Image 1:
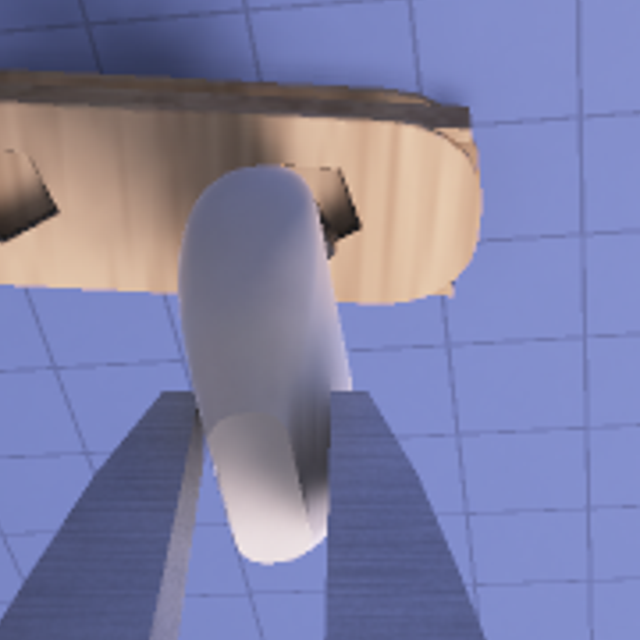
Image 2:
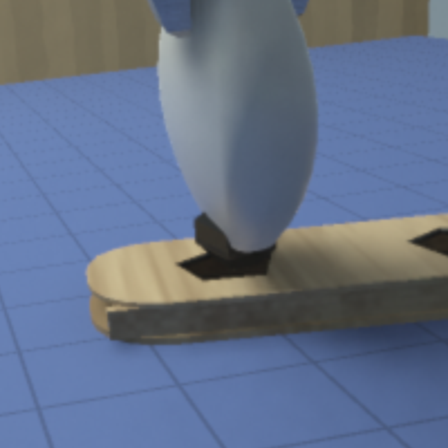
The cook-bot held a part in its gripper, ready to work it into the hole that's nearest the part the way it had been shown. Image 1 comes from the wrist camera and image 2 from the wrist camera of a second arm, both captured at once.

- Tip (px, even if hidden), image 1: [281, 212]
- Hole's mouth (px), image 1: [299, 209]
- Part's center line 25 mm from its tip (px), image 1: [276, 286]
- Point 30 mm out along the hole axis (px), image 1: [286, 325]
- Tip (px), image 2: [239, 258]
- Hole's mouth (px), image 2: [226, 264]
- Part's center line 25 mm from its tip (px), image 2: [235, 166]
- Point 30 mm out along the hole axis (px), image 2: [221, 145]
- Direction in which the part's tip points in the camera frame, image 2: [0.14, 0.86, 0.49]
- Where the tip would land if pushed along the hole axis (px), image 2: [239, 262]
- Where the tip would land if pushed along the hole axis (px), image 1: [282, 208]

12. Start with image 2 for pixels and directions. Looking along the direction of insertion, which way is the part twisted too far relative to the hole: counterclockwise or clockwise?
counterclockwise

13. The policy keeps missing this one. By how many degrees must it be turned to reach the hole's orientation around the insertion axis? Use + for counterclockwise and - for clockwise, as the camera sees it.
-11°

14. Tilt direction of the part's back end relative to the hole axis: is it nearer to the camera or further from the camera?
Nearer

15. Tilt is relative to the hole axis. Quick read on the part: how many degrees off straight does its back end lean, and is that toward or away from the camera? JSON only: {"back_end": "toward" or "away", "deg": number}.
{"back_end": "toward", "deg": 11}
